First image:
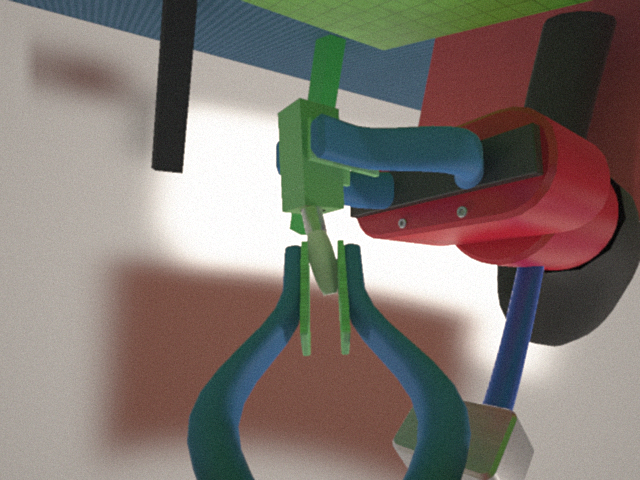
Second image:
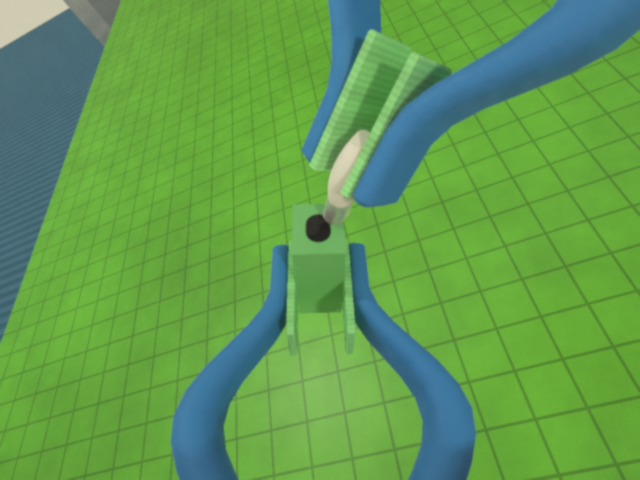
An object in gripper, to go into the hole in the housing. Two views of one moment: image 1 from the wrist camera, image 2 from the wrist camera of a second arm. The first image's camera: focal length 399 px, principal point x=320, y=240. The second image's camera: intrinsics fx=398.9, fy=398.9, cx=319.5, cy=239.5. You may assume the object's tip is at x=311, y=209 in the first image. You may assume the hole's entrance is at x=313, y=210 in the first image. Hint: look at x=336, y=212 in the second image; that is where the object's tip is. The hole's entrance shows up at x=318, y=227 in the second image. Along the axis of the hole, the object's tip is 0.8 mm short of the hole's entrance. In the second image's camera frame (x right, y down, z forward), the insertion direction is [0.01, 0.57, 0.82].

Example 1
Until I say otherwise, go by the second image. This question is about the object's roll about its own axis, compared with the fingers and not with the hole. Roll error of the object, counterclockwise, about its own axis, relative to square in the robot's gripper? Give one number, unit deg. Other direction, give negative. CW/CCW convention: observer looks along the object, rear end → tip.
18

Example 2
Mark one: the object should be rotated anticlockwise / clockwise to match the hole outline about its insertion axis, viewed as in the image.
anticlockwise

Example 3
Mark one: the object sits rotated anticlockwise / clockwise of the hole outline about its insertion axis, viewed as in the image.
clockwise

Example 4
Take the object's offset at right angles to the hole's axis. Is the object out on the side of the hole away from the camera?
Yes

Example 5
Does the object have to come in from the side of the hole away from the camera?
Yes

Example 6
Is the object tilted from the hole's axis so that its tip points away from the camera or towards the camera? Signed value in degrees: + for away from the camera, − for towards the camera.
4

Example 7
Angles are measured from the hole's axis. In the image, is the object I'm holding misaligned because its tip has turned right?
No

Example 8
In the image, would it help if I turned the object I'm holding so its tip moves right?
Yes
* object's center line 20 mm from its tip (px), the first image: x=324, y=264
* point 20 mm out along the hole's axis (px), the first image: x=315, y=265
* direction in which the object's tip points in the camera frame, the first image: [-0.22, -0.96, 0.19]
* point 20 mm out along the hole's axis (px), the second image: x=316, y=179
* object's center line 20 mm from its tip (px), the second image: x=351, y=167
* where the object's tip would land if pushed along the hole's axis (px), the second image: x=336, y=214
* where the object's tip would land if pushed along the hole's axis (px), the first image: x=311, y=207

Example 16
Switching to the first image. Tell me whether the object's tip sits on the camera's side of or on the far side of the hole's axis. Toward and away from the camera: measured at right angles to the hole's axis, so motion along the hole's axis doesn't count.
camera's side

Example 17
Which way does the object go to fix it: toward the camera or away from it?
Away from the camera, 7.1 mm.

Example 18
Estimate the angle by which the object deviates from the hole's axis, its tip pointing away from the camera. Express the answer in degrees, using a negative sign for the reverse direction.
5
